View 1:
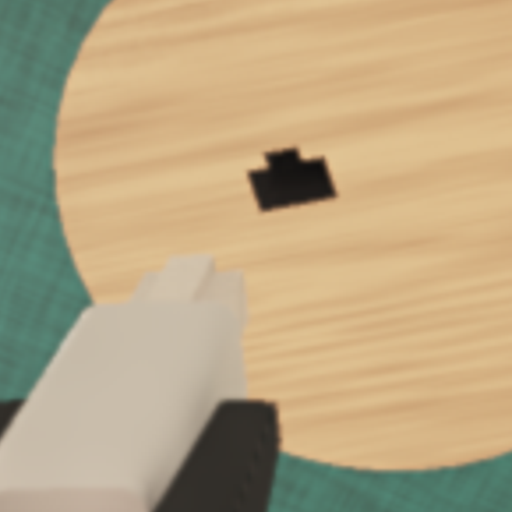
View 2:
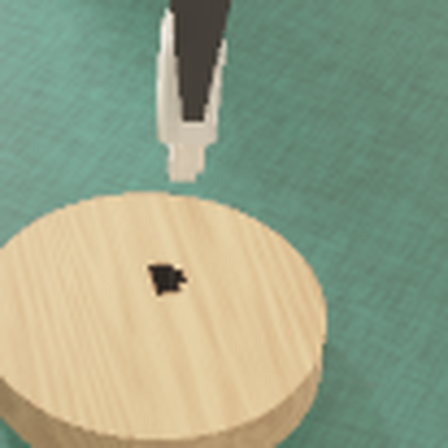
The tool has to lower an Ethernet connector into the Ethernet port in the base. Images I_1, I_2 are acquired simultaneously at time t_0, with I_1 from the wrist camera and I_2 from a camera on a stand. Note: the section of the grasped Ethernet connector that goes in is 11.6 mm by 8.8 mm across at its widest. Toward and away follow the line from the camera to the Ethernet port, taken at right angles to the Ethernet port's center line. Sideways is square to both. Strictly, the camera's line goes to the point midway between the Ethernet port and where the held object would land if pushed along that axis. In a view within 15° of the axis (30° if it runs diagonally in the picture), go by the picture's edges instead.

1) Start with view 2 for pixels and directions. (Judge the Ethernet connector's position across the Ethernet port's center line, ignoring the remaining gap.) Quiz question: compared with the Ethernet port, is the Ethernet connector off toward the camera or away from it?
Away from it

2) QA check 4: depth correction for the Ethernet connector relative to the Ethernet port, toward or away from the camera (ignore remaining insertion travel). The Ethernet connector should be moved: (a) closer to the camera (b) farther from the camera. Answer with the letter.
a

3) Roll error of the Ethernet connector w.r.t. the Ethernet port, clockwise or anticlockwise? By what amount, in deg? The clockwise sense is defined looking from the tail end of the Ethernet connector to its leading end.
clockwise, 12°

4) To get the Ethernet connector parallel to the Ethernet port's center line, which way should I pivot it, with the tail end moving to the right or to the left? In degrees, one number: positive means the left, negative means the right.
2
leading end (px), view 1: [198, 295]
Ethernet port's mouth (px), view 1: [292, 184]
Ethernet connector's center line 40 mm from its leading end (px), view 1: [98, 491]
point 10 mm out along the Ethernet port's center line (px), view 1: [276, 215]
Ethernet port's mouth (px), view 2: [164, 278]
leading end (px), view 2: [181, 166]
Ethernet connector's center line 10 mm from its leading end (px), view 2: [183, 137]
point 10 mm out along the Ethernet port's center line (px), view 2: [165, 251]
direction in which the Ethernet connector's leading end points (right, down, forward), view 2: [-0.04, 0.69, 0.72]
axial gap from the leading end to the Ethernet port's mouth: 37.7 mm
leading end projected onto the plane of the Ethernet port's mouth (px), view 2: [175, 271]
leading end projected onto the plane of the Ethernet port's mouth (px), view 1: [271, 166]

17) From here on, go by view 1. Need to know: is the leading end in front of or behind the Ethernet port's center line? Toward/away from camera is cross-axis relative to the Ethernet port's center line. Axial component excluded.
in front

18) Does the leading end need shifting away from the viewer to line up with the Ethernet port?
yes
